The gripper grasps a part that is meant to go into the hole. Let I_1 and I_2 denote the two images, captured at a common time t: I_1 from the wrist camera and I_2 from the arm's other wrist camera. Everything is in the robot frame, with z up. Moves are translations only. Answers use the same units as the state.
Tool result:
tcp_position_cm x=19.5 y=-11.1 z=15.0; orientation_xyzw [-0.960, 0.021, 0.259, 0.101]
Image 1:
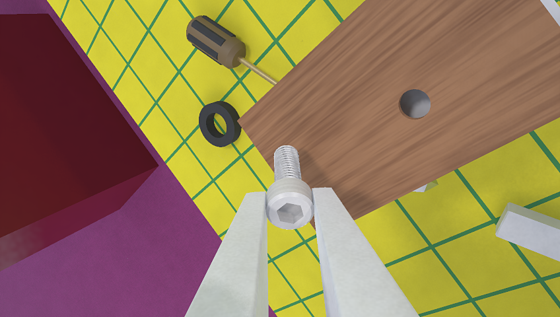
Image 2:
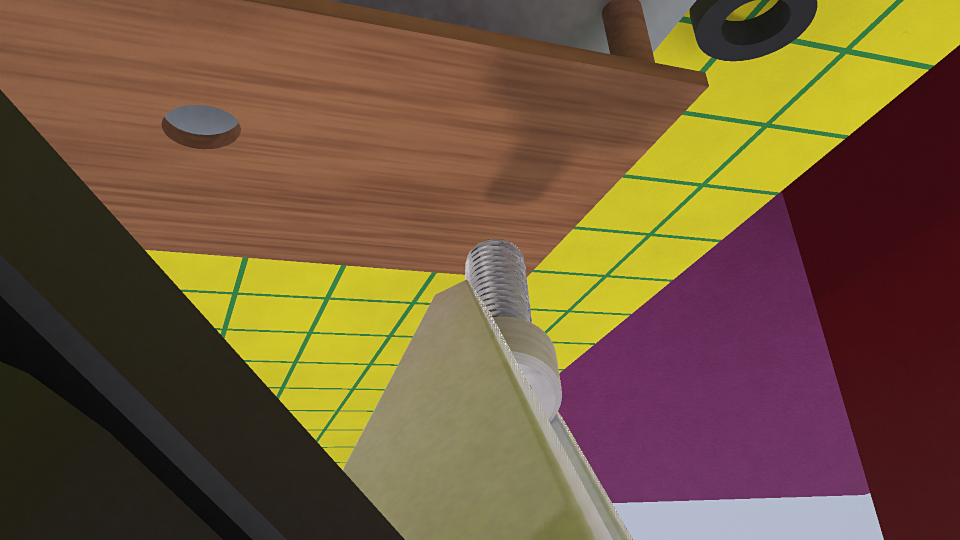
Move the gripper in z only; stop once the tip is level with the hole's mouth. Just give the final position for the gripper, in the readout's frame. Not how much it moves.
x=19.5 y=-11.1 z=14.1

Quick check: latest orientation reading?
[-0.960, 0.021, 0.259, 0.101]
